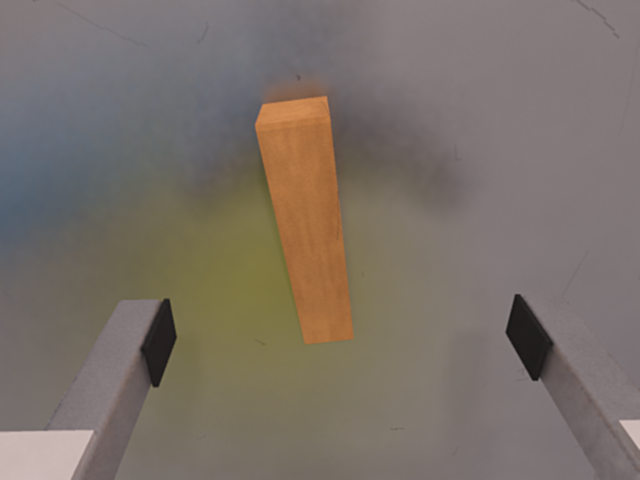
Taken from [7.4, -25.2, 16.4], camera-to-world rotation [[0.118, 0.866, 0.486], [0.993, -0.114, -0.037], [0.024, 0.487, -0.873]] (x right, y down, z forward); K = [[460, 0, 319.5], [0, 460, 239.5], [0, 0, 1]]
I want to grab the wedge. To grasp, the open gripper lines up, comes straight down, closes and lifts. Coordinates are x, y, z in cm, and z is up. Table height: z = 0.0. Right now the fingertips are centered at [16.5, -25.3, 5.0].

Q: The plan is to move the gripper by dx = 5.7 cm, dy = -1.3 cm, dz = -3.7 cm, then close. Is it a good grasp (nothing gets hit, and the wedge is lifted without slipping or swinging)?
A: No.

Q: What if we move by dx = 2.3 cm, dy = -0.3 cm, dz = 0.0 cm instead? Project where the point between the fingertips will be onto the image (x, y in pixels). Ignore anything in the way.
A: [339, 371]

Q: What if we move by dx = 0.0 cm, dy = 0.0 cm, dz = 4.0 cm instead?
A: [354, 421]
